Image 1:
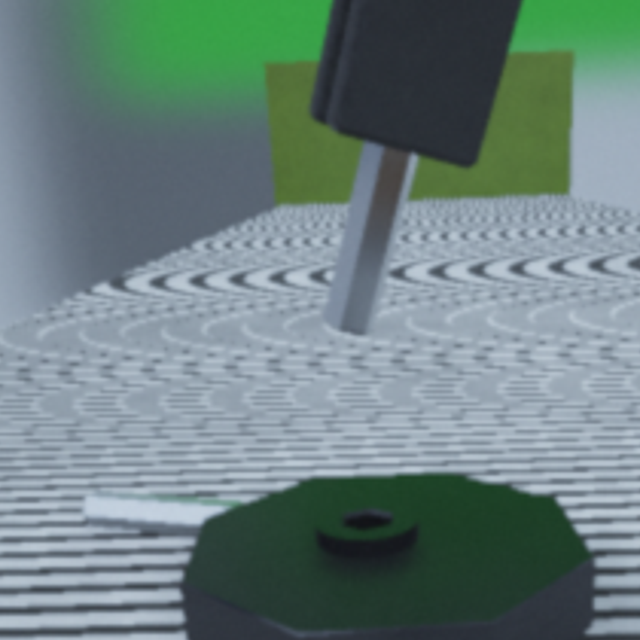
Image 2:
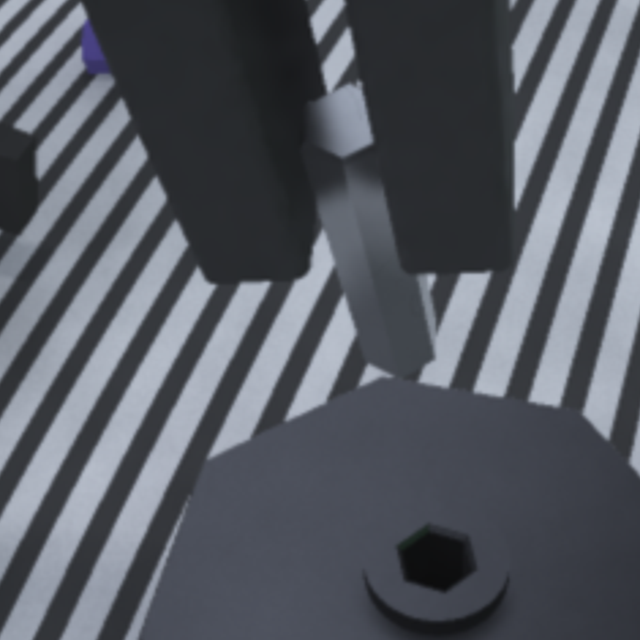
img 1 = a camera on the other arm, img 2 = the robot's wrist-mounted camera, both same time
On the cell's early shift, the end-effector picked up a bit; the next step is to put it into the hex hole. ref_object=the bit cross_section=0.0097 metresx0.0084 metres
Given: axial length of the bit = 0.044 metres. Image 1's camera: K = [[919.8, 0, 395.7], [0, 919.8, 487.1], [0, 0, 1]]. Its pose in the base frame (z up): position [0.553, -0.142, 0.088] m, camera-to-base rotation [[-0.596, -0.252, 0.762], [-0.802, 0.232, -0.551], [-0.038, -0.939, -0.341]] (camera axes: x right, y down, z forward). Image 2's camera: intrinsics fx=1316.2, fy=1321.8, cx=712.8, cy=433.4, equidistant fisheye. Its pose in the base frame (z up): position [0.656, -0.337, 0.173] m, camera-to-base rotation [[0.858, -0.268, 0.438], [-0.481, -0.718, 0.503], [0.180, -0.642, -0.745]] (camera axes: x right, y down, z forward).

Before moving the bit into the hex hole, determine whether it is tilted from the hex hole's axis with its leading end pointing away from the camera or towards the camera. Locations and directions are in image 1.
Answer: away
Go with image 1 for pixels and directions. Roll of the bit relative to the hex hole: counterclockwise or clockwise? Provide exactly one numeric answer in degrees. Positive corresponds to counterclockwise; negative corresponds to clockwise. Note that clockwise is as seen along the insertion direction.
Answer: -12
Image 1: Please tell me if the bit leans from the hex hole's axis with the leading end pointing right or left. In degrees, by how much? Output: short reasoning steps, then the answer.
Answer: Leading end at [347, 327]
30 mm back along its center line: [389, 159]
If it were straight, that would be at [337, 153]
The difference has a component of 50.6 px right
At about 5.84 px/mm, that's 50.6 / 5.84 = 8.7 mm
Its top leans asin(8.7 / 30) = 17° that way, so its leading end points left
Answer: 17° left
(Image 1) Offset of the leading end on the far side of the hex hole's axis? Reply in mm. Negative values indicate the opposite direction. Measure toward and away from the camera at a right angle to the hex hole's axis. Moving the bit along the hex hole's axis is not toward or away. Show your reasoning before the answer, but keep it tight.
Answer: Image 1: leading end at [347, 327], hex hole at [366, 519]
Image 2: leading end at [401, 345], hex hole at [436, 557]
Let g be the gap along the axis, d the offset away from image 1's camera, and s the offset to the right in image 1
s ≈ -1.7 mm
In image 1 it looks 35.2 mm out along the axis: 0.93 g + 0.37 d = 35.2
In image 2 it looks -5.1 mm across the axis (right is positive): 0.98 d - 0.18 s = -5.1
Solving: g = 40.0 mm, d = -5.5 mm
Answer: -5.5
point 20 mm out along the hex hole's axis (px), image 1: [361, 424]
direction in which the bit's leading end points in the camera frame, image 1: [-0.26, 0.89, 0.38]
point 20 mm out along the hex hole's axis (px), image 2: [439, 469]
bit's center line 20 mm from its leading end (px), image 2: [378, 256]
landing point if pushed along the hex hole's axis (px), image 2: [401, 541]
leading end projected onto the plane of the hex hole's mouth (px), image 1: [358, 530]
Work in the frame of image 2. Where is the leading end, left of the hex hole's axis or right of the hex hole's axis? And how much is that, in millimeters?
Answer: 5.0 mm left
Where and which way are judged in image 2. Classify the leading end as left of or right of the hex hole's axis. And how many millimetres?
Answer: 5.0 mm left
